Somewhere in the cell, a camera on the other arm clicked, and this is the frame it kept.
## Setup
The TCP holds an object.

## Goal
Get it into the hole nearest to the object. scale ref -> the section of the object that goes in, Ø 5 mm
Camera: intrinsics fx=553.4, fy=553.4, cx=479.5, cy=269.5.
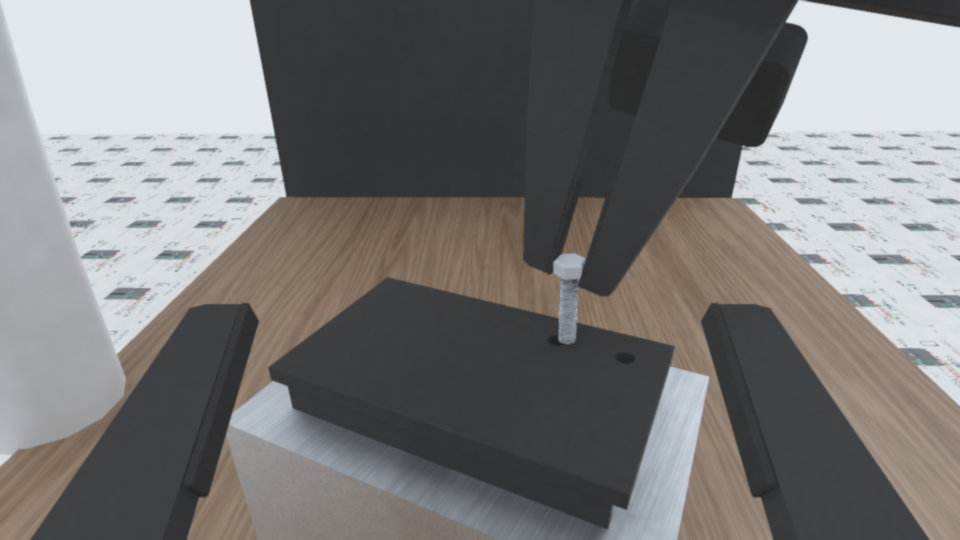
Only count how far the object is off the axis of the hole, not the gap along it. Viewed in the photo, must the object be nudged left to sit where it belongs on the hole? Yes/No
Yes
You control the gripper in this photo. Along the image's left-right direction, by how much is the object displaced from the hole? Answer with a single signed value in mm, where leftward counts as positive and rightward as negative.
-2.8 mm
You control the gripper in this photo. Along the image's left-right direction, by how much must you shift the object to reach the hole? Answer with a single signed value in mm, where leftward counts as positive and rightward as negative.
+2.8 mm
